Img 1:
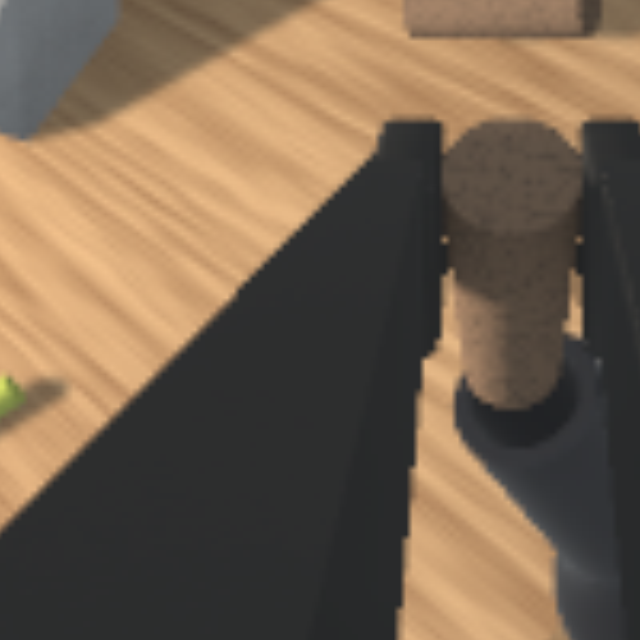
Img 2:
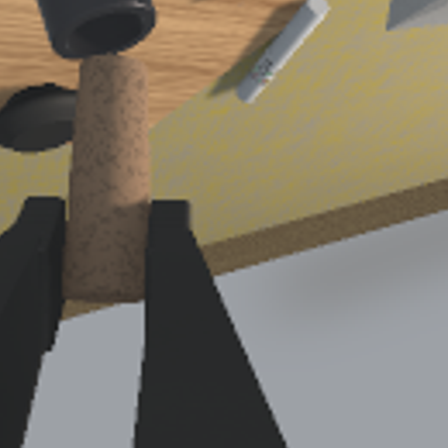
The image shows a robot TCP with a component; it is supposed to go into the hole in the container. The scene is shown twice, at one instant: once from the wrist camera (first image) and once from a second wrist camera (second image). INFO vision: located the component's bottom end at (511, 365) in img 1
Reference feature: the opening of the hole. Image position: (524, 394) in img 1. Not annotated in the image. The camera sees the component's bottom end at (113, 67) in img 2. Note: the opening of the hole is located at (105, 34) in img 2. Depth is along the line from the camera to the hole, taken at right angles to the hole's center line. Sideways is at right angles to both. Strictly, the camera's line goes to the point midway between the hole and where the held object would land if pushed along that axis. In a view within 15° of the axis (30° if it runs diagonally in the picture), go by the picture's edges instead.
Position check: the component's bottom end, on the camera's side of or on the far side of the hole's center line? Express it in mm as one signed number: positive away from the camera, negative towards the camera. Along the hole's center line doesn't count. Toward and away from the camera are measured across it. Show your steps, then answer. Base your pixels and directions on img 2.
Img 2: tip at (113, 67), hole at (105, 34)
Img 1: tip at (511, 365), hole at (524, 394)
Let g be the gap along the axis, d the offset away from img 2's camera, and s the offset to the right in img 2
s ≈ -0.4 mm
In img 2 it looks 5.3 mm out along the axis: 0.9 g + 0.43 d = 5.3
In img 1 it looks 0.8 mm across the axis (right is positive): 0.49 d - 0.87 s = 0.8
Solving: g = 5.4 mm, d = 0.9 mm
So: +0.9
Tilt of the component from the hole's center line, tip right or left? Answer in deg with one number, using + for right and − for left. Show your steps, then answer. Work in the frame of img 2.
Tip at (113, 67)
30 mm back along its center line: (107, 252)
If it were straight, that would be at (172, 242)
The difference has a component of 64.9 px left
At about 6.57 px/mm, that's 64.9 / 6.57 = 9.9 mm
Its tail end leans asin(9.9 / 30) = 19° that way, so its tip points right
So: +19
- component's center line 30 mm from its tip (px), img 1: (511, 215)
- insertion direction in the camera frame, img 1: [0.33, 0.55, 0.77]
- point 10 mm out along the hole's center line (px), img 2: (124, 90)
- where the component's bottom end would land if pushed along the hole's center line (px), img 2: (103, 37)
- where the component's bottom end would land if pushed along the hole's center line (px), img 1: (527, 386)
